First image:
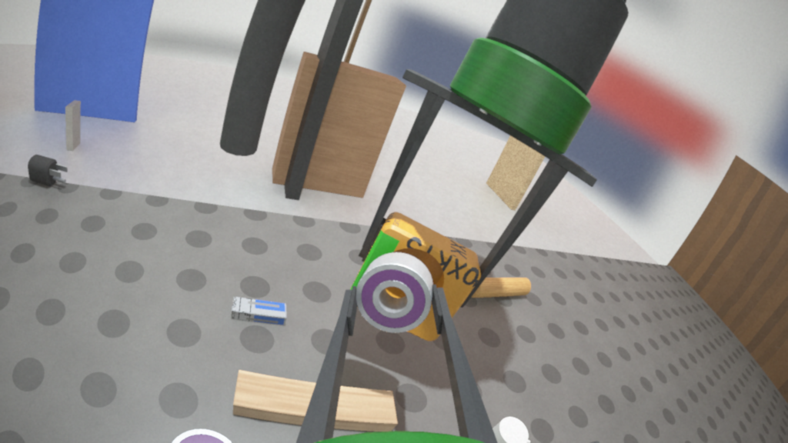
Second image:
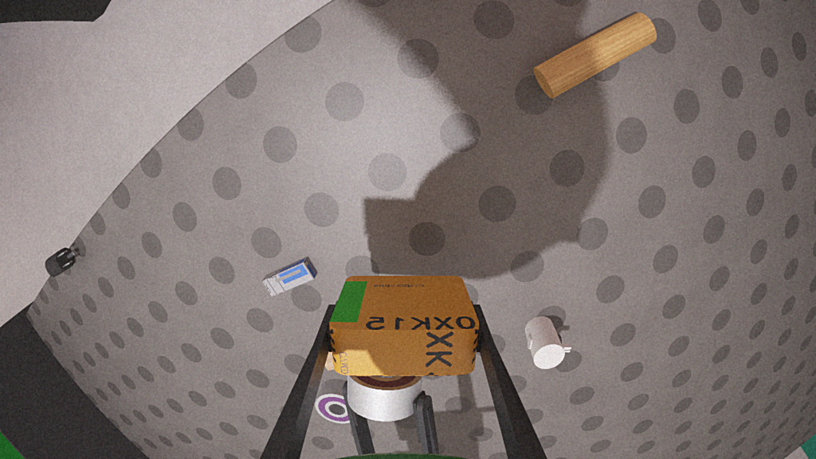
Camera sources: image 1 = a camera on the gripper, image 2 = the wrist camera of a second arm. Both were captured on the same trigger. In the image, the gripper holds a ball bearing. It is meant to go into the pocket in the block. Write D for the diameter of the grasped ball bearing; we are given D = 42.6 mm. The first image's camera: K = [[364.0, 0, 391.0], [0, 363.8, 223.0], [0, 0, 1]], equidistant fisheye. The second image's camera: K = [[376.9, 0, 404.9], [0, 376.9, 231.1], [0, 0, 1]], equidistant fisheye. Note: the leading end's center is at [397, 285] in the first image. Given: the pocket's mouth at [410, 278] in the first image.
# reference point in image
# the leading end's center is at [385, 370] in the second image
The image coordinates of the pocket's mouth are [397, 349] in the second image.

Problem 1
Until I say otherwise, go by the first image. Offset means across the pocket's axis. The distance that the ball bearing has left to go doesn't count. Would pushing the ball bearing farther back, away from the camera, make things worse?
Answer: No
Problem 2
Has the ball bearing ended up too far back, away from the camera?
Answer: No
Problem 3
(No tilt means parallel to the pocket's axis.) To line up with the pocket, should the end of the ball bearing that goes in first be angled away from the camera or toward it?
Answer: toward
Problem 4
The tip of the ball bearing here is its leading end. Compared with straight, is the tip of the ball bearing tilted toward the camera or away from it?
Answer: The tip is tilted 6.9° away from the camera.
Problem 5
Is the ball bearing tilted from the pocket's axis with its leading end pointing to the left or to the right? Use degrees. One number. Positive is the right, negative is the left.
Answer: 1.7
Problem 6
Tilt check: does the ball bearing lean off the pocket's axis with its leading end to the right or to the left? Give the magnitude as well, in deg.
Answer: Right, 1.7°
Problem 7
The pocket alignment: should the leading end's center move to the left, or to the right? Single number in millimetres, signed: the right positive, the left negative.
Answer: 6.9
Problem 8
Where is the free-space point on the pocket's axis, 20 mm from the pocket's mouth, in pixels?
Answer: [407, 294]
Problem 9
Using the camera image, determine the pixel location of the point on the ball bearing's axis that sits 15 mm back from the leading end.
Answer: [394, 295]
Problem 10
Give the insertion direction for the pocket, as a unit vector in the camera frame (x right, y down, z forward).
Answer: [0.14, -0.33, 0.93]
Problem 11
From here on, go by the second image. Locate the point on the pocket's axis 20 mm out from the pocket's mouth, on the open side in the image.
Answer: [397, 378]
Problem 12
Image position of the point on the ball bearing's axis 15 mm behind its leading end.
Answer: [384, 392]
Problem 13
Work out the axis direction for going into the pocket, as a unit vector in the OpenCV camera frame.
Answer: [0.00, -0.97, -0.26]
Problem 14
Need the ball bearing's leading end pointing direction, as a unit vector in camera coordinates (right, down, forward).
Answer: [0.06, -0.99, -0.15]
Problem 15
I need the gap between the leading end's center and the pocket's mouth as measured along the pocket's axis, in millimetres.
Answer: 15.0 mm
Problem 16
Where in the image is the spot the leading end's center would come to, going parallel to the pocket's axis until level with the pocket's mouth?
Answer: [384, 348]
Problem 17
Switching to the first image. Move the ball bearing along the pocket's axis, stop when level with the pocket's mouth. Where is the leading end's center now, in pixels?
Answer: [400, 274]
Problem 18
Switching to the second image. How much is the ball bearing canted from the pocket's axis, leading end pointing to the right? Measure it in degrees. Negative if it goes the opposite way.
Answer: 3.8
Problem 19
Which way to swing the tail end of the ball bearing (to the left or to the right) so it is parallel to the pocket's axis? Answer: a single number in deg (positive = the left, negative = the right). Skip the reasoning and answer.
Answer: -3.8
